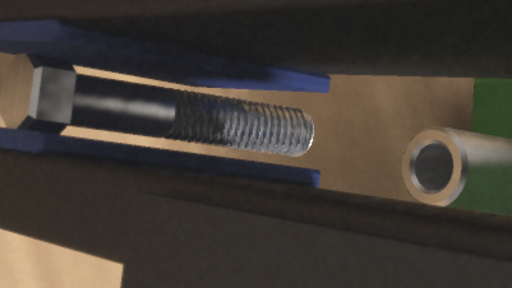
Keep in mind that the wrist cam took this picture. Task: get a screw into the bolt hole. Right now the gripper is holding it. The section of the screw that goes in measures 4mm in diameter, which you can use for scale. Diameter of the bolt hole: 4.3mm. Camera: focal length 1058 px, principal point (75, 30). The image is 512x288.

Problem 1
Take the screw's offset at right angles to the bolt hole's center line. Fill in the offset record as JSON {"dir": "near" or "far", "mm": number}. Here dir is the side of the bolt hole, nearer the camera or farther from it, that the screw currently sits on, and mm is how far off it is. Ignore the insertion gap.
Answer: {"dir": "near", "mm": 2.1}
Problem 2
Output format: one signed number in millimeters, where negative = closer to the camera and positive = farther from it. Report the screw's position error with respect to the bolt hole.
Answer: -2.1
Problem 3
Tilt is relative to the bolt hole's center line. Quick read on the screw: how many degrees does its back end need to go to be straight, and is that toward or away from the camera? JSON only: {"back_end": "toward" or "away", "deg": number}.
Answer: {"back_end": "toward", "deg": 5}
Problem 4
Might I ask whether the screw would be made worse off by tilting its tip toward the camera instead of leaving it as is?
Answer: Yes
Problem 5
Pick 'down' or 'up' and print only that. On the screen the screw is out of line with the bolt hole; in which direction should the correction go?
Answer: down
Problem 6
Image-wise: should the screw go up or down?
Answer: Down
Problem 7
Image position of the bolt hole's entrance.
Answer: (430, 166)
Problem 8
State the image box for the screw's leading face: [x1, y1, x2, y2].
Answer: [284, 108, 315, 157]
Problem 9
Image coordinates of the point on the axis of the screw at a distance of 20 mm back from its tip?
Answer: (77, 100)
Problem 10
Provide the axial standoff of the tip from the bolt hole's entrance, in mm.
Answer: 18.1 mm
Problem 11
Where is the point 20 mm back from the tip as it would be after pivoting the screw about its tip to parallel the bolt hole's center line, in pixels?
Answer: (89, 100)
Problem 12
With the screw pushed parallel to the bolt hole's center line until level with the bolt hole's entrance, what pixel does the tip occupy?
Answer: (450, 156)
